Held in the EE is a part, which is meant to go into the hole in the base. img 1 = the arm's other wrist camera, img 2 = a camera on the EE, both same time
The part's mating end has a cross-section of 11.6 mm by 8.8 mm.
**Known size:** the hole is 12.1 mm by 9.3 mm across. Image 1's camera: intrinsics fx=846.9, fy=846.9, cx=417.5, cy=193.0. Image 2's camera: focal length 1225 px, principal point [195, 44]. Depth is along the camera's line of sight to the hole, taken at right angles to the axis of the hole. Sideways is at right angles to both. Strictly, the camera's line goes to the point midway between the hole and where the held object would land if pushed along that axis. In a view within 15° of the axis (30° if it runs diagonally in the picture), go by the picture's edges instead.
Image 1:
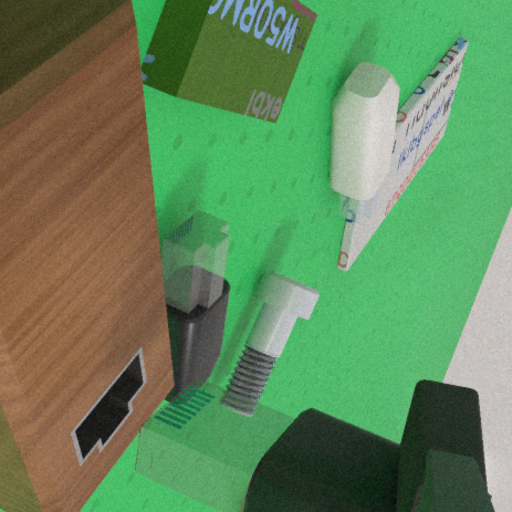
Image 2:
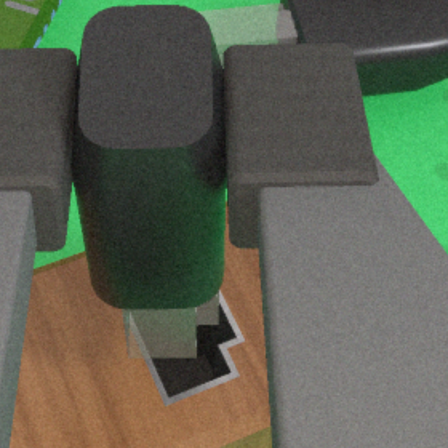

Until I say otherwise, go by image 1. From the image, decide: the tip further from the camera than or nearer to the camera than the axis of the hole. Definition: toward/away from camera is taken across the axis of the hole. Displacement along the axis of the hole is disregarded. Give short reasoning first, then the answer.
Image 1: tip at [166, 422], hole at [111, 405]
Image 2: tip at [162, 303], hole at [176, 334]
Let g be the gap along the axis, d the offset away from image 1's camera, and s the offset downward in image 1
s ≈ -1.0 mm
In image 1 it looks 6.7 mm out along the axis: 0.93 g + 0.38 d = 6.7
In image 2 it looks -1.8 mm across the axis (right is positive): 0.59 d + 0.8 s = -1.8
Solving: g = 7.9 mm, d = -1.7 mm
So: nearer
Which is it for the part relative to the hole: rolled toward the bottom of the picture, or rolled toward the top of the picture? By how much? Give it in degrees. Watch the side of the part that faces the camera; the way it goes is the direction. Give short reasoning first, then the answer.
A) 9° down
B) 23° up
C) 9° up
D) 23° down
Across its tip, its midline runs from [162, 451] to [170, 392]
Matched to the hole, that would run from [171, 441] to [161, 402]
So it's rolled about 23° toward the top of the picture
So: B
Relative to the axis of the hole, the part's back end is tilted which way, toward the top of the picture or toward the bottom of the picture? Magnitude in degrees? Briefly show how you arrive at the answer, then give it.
Tip at [166, 422]
20 mm back along its center line: [314, 487]
If it were straight, that would be at [313, 494]
The difference has a component of 6.3 px toward the top of the picture
At about 9.21 px/mm, that's 6.3 / 9.21 = 0.7 mm
Its back end leans asin(0.7 / 20) = 2° that way, so its tip points toward the bottom of the picture
So: up, 2°
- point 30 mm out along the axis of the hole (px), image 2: [196, 179]
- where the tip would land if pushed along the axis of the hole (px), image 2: [159, 338]
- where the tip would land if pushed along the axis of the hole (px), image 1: [111, 395]
